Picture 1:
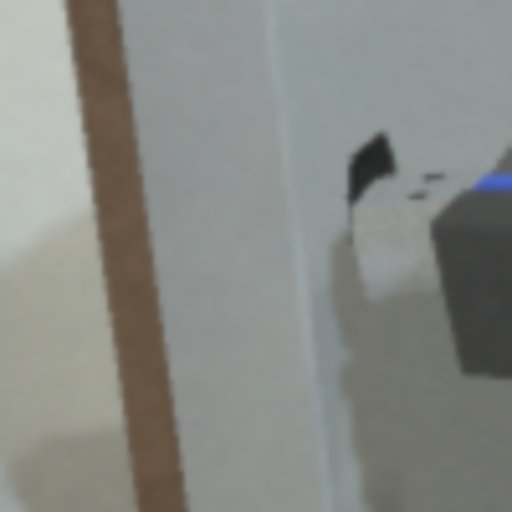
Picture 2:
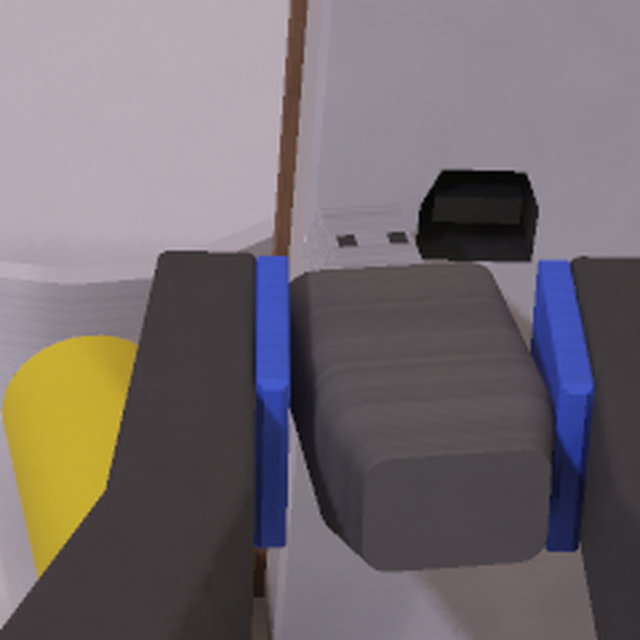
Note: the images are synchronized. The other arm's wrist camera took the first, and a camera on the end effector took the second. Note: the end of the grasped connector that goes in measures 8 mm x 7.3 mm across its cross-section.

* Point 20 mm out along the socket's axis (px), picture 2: (506, 386)
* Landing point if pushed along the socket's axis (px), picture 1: (319, 229)
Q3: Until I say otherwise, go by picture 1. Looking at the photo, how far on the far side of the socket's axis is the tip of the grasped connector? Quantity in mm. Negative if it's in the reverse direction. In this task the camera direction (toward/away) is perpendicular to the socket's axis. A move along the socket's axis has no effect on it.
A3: -8
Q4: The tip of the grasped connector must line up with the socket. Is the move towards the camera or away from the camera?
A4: Away
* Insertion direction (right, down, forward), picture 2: [-0.03, -0.61, 0.79]
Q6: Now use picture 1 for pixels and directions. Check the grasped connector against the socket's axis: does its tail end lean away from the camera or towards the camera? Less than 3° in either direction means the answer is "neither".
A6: neither
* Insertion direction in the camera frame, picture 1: [-0.92, -0.03, 0.40]
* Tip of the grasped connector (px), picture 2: (357, 251)
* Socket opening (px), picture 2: (478, 216)
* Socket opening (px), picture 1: (372, 186)
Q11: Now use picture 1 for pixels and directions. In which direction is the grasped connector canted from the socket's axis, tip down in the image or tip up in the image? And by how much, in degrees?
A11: 11° down
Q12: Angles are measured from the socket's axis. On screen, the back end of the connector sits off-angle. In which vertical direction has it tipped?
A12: Up
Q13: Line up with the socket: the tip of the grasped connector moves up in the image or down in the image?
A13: Up
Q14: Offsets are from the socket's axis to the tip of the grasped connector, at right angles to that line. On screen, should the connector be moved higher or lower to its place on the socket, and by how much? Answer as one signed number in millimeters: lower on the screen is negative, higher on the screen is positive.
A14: +4 mm
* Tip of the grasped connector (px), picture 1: (373, 235)
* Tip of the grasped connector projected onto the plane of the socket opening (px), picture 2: (353, 211)
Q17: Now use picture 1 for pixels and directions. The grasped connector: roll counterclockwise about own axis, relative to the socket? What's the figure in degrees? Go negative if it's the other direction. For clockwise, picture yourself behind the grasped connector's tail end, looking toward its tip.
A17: 2
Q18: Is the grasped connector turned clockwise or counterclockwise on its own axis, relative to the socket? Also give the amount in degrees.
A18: 2° counterclockwise
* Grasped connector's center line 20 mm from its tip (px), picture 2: (409, 387)
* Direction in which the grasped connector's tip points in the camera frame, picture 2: [-0.13, -0.48, 0.87]
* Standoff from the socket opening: 5 mm
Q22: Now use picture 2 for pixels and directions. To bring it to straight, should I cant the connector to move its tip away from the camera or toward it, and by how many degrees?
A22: Tip toward the camera, 8°
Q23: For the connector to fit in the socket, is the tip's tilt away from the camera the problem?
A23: Yes
